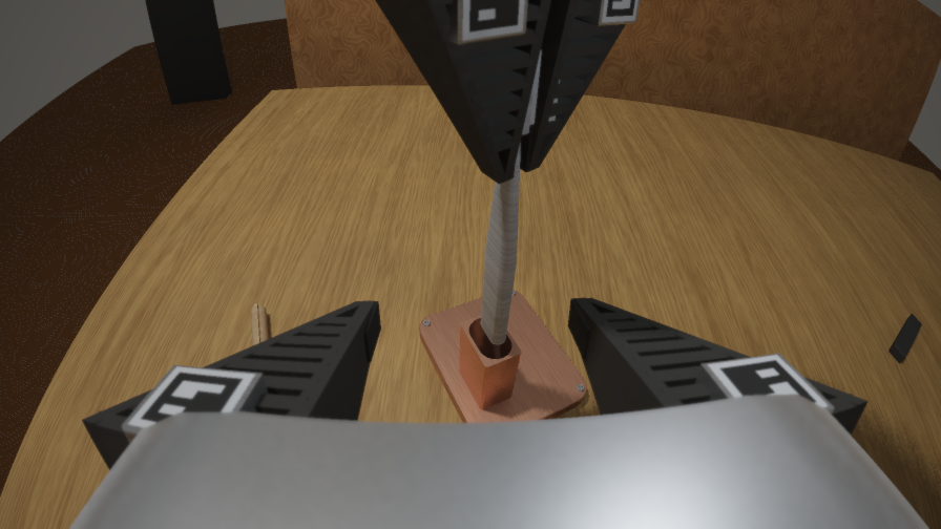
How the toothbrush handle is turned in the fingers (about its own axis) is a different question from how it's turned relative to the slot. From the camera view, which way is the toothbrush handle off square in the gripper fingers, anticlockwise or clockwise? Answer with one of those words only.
clockwise
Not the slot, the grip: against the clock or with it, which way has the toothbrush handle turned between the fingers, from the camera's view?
with
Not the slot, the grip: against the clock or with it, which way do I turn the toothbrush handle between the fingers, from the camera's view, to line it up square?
against
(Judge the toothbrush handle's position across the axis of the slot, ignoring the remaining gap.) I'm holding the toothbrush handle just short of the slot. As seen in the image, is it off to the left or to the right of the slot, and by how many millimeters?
To the right, 1 mm
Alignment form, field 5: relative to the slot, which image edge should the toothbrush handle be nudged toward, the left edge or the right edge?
Left edge
